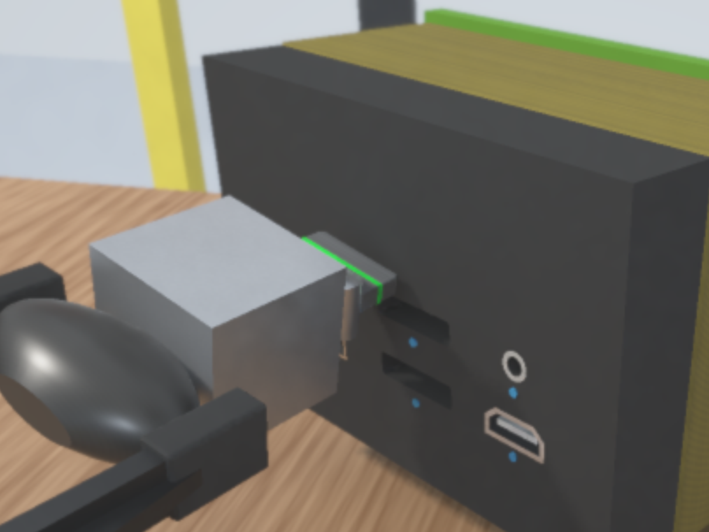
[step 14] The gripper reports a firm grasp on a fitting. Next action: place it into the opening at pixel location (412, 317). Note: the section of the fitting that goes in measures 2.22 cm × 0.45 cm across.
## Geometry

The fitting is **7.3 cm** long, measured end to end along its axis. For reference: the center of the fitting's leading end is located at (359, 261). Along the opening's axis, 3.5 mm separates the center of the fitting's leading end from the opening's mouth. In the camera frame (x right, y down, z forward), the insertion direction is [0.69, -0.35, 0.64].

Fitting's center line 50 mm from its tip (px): (156, 353)
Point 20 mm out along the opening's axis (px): (333, 347)
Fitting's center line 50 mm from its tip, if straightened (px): (130, 333)
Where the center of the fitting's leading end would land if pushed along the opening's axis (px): (372, 257)

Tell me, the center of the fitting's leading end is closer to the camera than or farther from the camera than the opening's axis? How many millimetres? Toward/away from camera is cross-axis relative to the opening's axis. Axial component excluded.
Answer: Farther, 6.4 mm

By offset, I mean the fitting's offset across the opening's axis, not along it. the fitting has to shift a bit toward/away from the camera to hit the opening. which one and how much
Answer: toward, 6.4 mm

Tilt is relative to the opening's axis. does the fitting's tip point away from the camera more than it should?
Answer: yes

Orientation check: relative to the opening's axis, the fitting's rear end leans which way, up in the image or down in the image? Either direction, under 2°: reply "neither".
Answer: Down

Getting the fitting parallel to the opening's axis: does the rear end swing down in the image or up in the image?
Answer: Up

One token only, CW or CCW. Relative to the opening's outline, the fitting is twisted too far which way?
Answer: CW

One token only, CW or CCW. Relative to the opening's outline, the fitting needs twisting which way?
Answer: CCW
